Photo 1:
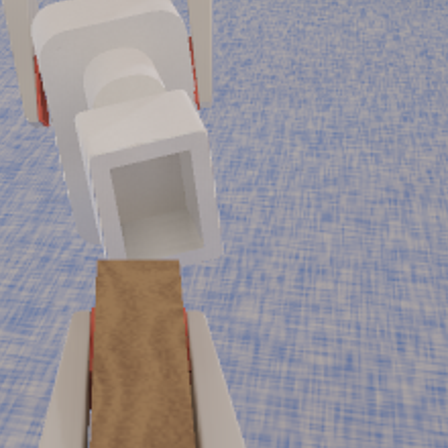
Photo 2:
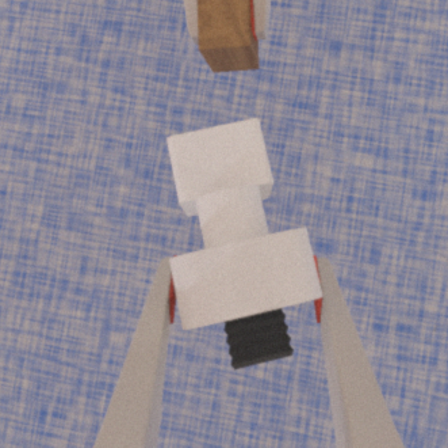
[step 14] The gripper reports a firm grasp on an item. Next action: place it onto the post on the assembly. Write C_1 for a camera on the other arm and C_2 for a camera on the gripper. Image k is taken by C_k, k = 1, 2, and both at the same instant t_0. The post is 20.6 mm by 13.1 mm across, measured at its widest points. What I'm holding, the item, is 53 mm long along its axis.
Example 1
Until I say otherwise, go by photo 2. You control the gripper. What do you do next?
Tilt the item's back end 11° to the left and 2° further from the camera, pivoting on its leading end. Roll it 9° anticlockwise, as seen from its back end. Move the item 4.8 mm to the right and 3.7 mm further from the camera. Then guide it straight on.

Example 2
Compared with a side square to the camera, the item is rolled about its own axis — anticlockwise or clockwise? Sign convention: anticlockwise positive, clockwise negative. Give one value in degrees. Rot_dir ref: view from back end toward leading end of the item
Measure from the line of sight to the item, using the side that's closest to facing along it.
-1

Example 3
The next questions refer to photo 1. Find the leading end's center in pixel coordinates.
[158, 209]

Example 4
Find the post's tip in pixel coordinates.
[137, 309]

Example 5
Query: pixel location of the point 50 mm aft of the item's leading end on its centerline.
[110, 85]

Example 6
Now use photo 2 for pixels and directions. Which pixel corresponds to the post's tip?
[230, 60]

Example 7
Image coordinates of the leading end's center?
[214, 140]

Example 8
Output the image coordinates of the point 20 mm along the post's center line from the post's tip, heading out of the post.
[232, 133]

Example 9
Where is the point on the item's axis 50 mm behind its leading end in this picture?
[258, 343]

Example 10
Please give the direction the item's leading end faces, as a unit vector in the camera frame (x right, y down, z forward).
[-0.22, -0.95, 0.24]

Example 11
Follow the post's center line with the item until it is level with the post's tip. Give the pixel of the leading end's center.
[212, 56]

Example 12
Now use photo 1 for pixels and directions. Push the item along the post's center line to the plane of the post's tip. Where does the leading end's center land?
[163, 288]
